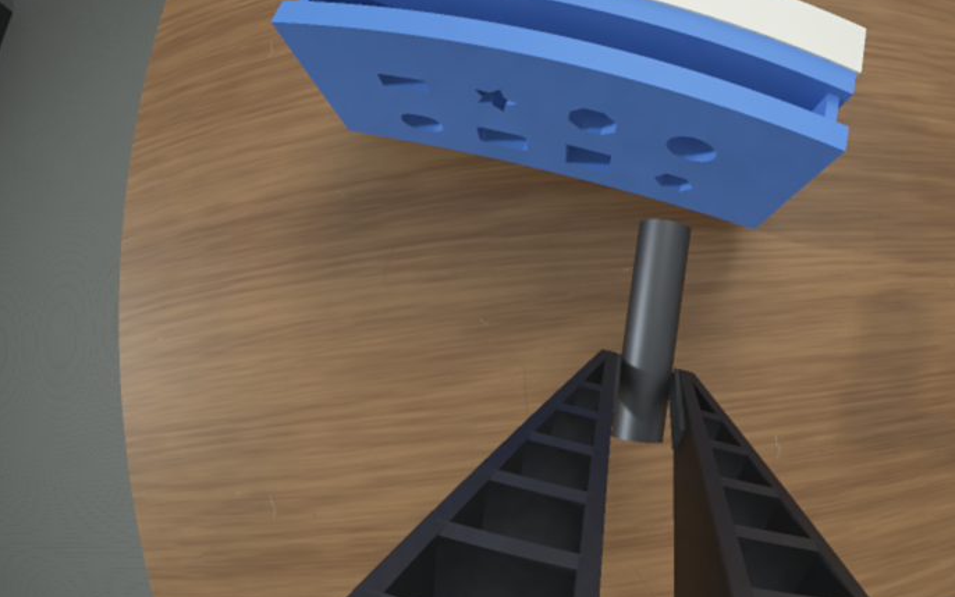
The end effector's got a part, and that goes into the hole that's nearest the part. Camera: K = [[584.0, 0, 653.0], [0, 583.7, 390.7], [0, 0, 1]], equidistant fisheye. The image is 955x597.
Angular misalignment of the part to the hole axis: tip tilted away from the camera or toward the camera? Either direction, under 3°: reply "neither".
toward
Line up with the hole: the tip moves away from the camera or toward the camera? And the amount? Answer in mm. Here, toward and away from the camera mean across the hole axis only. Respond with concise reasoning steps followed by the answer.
Tip at (665, 226), hole at (691, 149)
Gap along the axis ≈ 22.0 mm
Pushed straight in, it lands at (685, 150)
Its miss has a component of 2.5 px away from the camera
Scale that way ≈ 1.72 px/mm
Offset = 2.5 / 1.72 = 1.5 mm
Answer: 1.5 mm toward
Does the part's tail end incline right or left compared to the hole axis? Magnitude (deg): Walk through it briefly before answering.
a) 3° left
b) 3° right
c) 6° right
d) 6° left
Tip at (665, 226)
50 mm back along its center line: (638, 426)
If it were straight, that would be at (615, 423)
The difference has a component of 22.9 px right
At about 4.16 px/mm, that's 22.9 / 4.16 = 5.5 mm
Its tail end leans asin(5.5 / 50) = 6° that way, so its tip points left
Answer: c
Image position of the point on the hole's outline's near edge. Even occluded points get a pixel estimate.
(694, 138)
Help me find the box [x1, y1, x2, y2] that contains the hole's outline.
[666, 136, 716, 161]
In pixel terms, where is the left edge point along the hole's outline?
(666, 143)
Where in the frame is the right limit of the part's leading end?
(691, 230)
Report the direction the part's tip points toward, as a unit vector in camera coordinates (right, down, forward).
[0.13, -0.99, -0.04]
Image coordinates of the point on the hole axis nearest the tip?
(671, 226)
